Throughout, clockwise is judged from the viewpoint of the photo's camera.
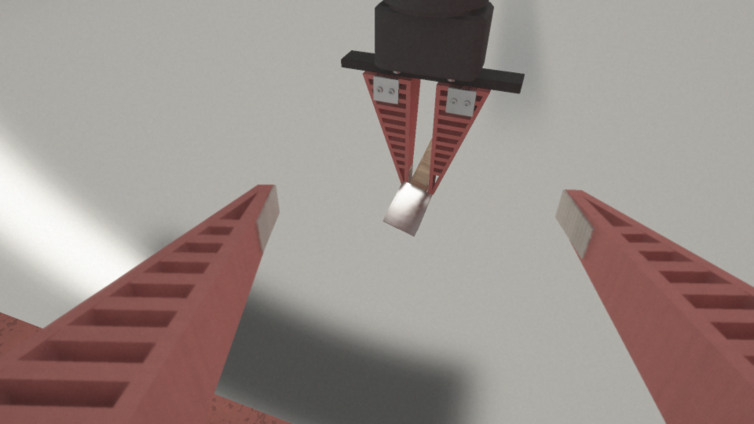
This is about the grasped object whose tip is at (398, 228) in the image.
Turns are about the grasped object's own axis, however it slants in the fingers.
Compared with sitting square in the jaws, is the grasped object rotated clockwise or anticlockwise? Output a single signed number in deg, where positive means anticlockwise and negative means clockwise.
-17

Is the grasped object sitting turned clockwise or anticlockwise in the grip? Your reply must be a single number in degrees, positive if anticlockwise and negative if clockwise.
-17
